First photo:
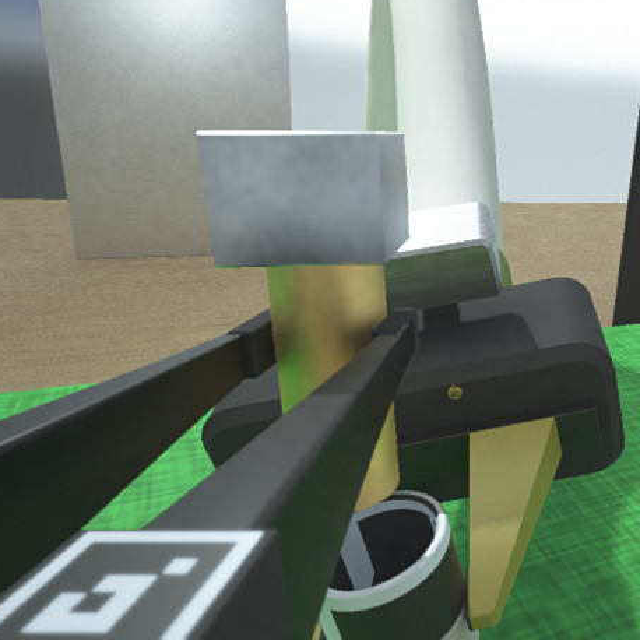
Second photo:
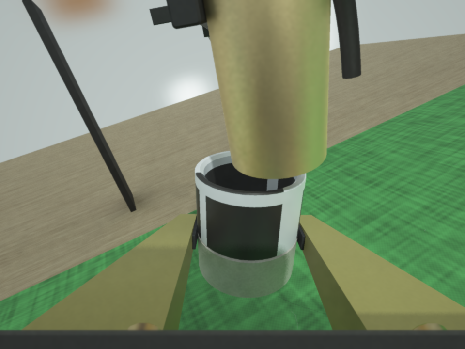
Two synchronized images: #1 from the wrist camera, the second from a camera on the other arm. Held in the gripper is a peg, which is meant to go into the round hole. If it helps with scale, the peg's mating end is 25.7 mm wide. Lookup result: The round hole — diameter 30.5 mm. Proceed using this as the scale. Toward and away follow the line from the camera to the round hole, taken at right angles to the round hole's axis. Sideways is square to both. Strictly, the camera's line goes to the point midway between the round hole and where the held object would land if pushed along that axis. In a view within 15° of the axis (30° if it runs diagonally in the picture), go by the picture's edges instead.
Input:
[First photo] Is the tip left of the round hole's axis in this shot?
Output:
yes

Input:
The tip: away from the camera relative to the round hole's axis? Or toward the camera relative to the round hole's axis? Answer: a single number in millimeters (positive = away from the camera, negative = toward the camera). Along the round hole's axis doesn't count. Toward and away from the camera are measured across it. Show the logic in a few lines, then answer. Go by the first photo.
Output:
The first photo: tip at (347, 485), round hole at (373, 538)
The second photo: tip at (277, 153), round hole at (250, 167)
Let g be the gap along the axis, d the offset away from the first photo's camera, and s the offset to the right in the first photo
s ≈ -1.7 mm
In the first photo it looks 14.7 mm out along the axis: 0.8 g + 0.6 d = 14.7
In the second photo it looks 4.2 mm out along the axis: 0.92 g - 0.35 d - 0.18 s = 4.2
Solving: g = 9.0 mm, d = 12.5 mm
Final answer: 12.5

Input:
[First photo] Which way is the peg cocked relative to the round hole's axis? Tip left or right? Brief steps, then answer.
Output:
Tip at (347, 485)
50 mm back along its center line: (329, 296)
If it were straight, that would be at (283, 307)
The difference has a component of 47.0 px right
At about 4.62 px/mm, that's 47.0 / 4.62 = 10.2 mm
Its rear end leans asin(10.2 / 50) = 12° that way, so its tip points left
Final answer: left

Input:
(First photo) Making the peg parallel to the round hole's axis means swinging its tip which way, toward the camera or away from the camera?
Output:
away

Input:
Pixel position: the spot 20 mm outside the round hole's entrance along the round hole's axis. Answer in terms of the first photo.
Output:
(350, 471)

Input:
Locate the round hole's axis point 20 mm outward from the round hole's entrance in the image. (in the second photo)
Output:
(253, 105)

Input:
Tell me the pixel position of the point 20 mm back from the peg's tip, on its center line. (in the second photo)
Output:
(271, 79)

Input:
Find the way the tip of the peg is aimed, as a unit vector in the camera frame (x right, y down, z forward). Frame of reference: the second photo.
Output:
[0.15, 0.84, 0.51]

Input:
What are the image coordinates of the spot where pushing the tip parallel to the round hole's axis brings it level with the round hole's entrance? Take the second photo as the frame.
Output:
(274, 182)

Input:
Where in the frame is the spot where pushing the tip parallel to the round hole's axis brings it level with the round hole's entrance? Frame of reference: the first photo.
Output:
(357, 513)

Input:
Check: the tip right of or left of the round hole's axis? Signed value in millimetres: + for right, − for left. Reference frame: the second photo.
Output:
7.9

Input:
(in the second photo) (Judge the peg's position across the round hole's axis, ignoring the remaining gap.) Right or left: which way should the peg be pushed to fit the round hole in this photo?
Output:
It should be pushed to the left.

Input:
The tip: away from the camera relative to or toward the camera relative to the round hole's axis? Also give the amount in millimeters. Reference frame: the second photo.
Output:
toward, 10.0 mm
